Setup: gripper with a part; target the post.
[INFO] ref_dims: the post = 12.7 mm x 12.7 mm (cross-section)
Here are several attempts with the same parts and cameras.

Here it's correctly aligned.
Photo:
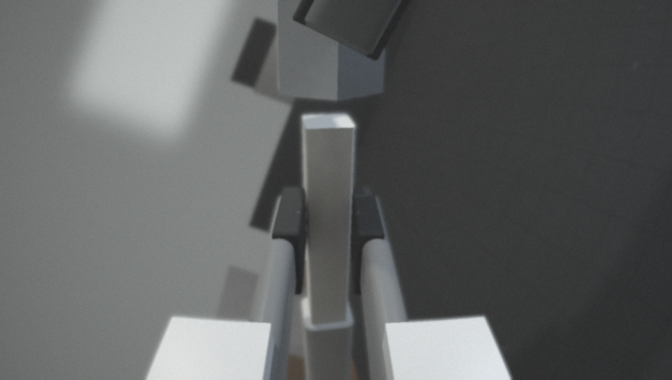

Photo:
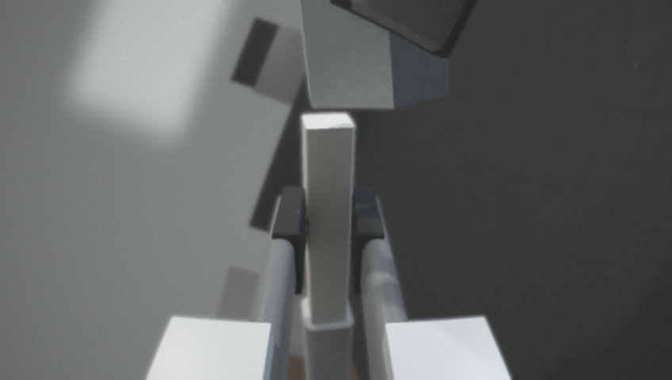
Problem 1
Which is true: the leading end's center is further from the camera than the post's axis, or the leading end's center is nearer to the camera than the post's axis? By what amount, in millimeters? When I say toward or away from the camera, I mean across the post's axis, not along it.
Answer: 23 mm nearer
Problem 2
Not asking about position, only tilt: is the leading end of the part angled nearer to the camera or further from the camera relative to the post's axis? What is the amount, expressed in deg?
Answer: 3 deg nearer
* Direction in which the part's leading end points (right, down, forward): [0.10, 0.91, 0.41]

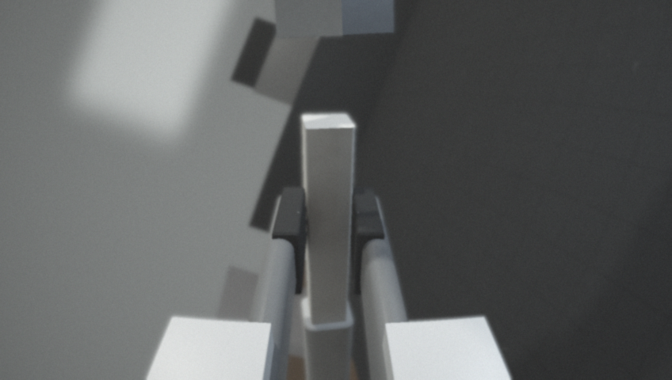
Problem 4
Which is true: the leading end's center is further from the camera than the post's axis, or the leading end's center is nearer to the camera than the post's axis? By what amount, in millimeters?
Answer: 7 mm nearer
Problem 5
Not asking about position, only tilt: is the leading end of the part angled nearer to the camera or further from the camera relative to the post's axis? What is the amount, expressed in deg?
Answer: 1 deg nearer
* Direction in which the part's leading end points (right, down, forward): [0.04, 0.90, 0.44]

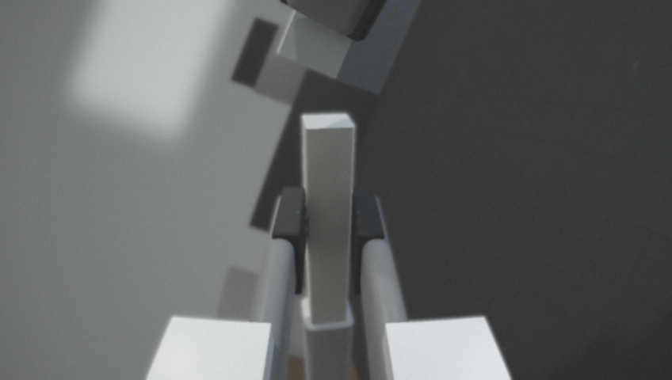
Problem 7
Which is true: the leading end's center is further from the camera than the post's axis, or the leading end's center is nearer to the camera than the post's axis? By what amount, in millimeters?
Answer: 4 mm nearer
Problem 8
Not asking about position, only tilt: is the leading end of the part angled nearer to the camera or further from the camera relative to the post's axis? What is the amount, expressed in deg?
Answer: 8 deg nearer
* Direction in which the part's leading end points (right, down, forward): [-0.38, 0.87, 0.31]

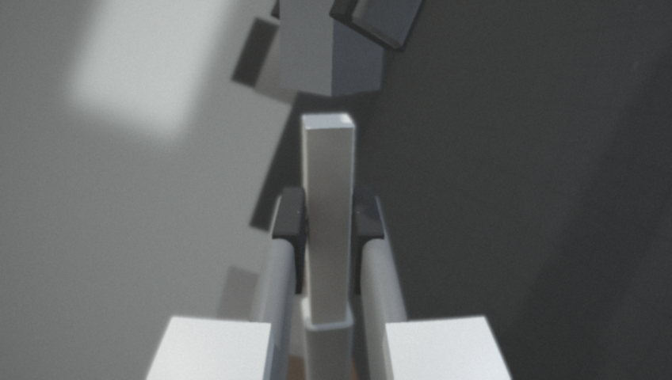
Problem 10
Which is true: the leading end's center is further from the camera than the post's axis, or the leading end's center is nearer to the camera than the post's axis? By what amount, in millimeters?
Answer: 5 mm further
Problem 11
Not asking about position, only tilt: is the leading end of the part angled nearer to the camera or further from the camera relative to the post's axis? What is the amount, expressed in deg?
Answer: 5 deg further
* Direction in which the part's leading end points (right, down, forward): [-0.03, 0.85, 0.53]

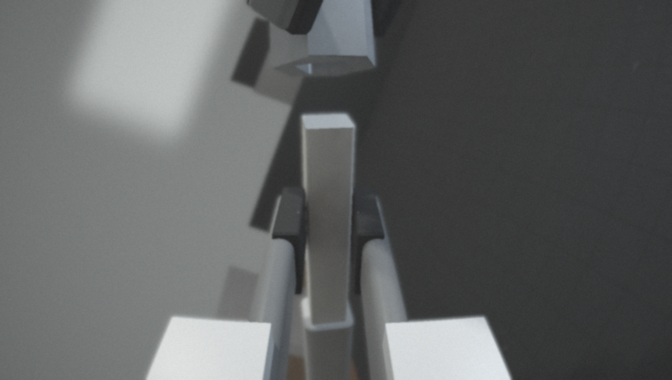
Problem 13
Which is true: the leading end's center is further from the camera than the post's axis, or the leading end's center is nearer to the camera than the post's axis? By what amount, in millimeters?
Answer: 6 mm further
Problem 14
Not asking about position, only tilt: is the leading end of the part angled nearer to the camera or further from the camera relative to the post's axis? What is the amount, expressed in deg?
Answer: 21 deg nearer
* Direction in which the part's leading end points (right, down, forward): [0.05, 0.99, 0.12]

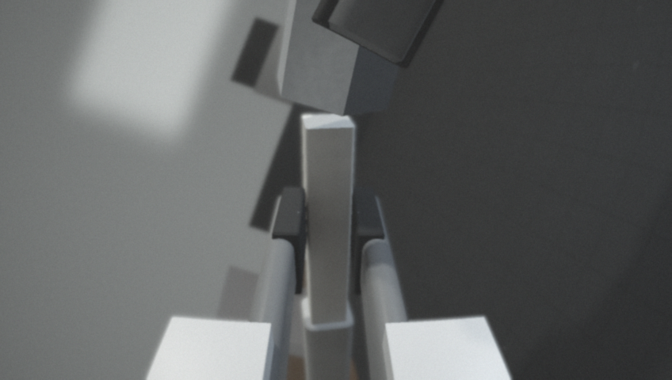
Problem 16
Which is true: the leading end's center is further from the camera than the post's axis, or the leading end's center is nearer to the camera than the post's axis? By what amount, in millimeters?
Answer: 6 mm nearer
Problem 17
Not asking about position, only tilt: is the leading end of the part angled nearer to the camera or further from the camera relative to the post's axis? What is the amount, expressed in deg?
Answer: 7 deg further
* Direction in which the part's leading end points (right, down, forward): [-0.20, 0.81, 0.55]

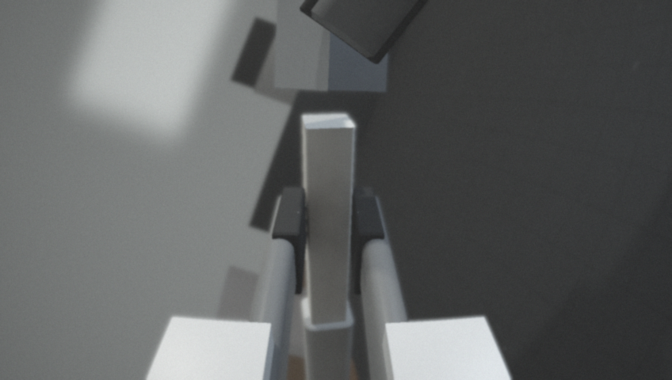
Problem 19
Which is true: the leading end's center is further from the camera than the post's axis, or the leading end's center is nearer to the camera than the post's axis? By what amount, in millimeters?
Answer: 5 mm nearer
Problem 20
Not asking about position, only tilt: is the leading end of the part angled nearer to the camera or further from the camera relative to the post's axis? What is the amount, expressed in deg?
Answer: 10 deg nearer
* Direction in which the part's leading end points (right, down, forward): [-0.04, 0.95, 0.30]
